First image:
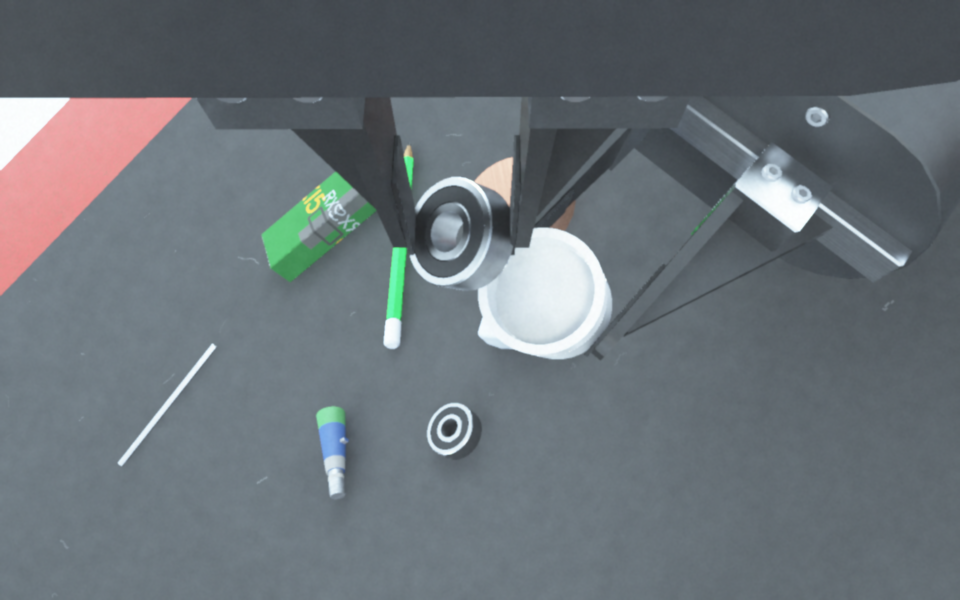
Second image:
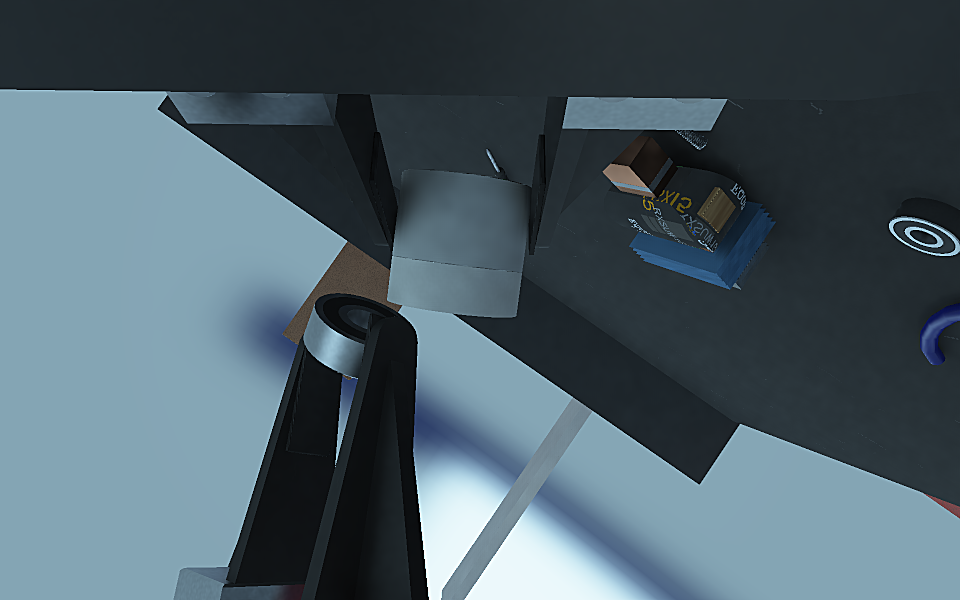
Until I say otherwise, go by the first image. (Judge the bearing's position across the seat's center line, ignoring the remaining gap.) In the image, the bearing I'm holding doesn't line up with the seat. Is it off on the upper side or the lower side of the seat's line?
upper

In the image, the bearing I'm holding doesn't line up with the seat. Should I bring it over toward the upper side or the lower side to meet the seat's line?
lower

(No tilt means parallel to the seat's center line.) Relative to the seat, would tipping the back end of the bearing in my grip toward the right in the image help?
Yes

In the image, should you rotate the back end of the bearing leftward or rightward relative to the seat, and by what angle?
Rightward, 22°

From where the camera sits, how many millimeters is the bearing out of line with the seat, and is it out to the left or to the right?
13 mm, to the left
